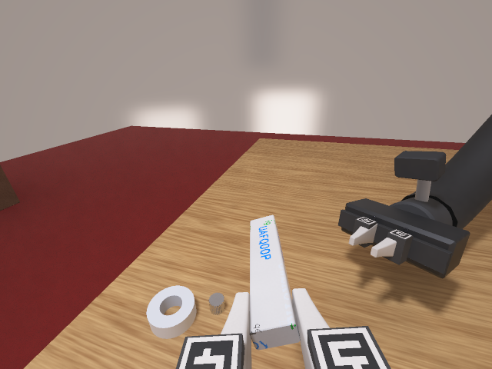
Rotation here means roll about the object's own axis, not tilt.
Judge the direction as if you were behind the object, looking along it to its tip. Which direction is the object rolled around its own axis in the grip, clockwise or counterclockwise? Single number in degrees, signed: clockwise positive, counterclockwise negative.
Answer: -11

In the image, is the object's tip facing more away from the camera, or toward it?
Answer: away
